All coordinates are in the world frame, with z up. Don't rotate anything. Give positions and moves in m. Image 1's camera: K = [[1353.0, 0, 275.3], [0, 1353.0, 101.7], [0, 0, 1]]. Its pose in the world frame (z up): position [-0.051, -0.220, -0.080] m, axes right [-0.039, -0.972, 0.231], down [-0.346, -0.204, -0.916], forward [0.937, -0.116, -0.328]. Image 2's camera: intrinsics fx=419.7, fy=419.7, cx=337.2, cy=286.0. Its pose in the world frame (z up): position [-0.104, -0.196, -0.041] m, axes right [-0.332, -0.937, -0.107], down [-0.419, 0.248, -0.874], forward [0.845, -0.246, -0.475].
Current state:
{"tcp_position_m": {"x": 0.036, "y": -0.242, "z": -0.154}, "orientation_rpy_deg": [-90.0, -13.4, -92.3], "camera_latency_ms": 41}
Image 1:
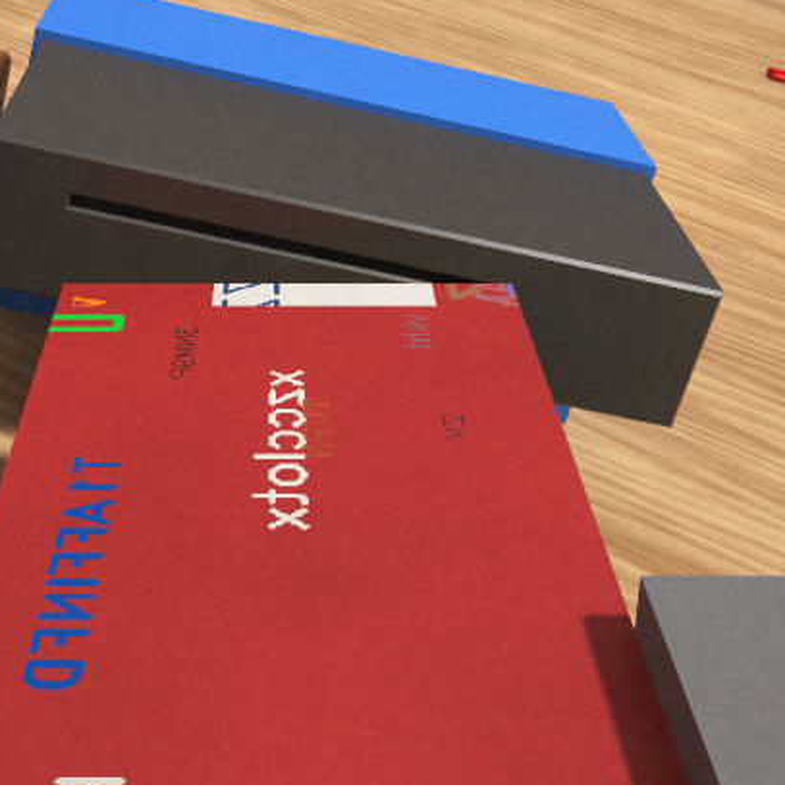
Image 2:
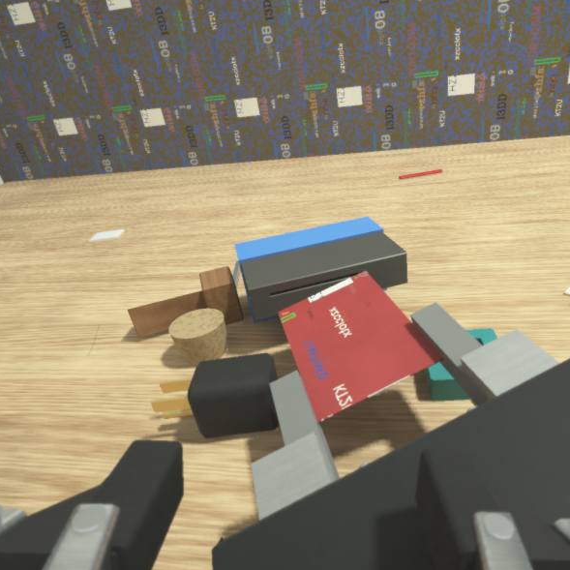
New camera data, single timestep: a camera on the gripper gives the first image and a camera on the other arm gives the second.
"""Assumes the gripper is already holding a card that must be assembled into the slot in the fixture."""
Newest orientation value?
[-90.0, -13.4, -92.3]
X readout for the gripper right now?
0.036
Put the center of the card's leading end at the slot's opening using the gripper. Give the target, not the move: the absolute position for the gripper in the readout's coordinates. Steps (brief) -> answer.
Now at {"x": 0.036, "y": -0.242, "z": -0.154}
Move by {"x": 0.007, "y": 0.000, "z": 0.001}
x: 0.036 + 0.007 = 0.043
y: -0.242 + 0.000 = -0.242
z: -0.154 + 0.001 = -0.153
=> {"x": 0.043, "y": -0.242, "z": -0.153}
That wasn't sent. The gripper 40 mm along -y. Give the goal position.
{"x": 0.036, "y": -0.282, "z": -0.154}
